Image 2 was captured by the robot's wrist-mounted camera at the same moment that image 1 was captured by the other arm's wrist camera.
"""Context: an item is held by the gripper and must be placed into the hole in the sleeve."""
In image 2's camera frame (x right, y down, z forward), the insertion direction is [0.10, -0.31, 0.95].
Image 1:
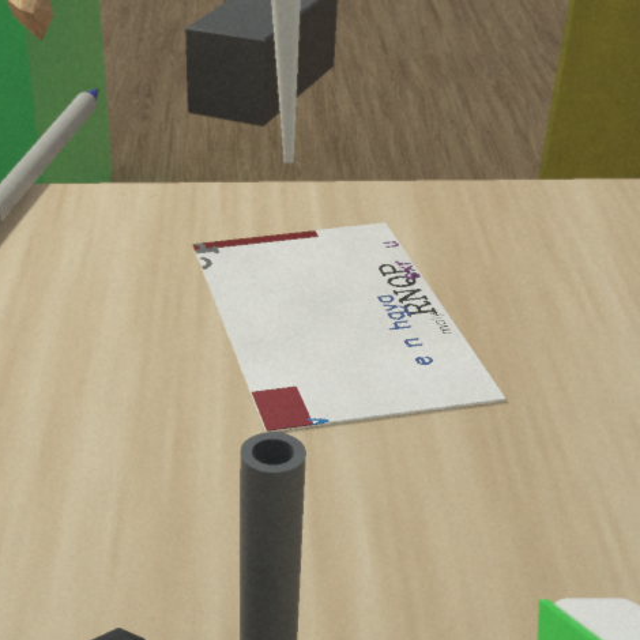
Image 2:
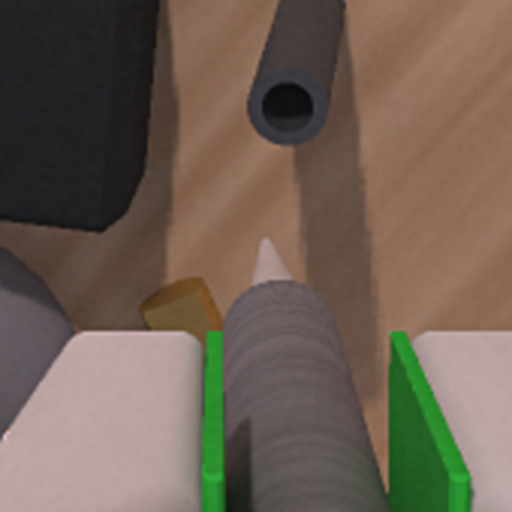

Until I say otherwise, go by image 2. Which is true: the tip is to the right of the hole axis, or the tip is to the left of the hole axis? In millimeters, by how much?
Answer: Right, 1.1 mm
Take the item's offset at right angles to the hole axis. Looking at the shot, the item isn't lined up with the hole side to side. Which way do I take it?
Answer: Left
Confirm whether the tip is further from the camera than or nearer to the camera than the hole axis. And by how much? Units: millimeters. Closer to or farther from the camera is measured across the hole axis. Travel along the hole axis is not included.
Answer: Further, 0.2 mm
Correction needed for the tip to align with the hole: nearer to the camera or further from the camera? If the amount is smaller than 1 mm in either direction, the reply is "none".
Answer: none
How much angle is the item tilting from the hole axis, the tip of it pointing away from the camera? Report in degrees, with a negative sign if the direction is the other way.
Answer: 12
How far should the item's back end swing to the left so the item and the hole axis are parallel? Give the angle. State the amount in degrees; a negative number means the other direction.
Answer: 4
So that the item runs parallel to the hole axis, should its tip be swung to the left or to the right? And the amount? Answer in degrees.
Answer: Right, 4 degrees
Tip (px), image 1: (288, 161)
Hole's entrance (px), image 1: (273, 451)
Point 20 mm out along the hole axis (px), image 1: (275, 329)
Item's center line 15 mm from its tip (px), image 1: (286, 25)
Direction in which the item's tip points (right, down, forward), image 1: [0.05, 0.89, 0.46]
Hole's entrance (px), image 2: (287, 107)
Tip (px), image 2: (266, 244)
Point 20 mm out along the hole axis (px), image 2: (274, 162)
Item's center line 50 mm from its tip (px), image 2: (286, 378)
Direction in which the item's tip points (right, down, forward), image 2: [0.00, -0.12, 0.99]
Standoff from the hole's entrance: 42.8 mm
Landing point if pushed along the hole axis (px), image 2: (296, 111)
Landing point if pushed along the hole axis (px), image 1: (280, 450)
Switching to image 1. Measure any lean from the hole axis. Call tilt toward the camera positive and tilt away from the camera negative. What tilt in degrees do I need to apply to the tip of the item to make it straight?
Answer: -12°
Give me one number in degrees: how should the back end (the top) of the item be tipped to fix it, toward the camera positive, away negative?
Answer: +12°
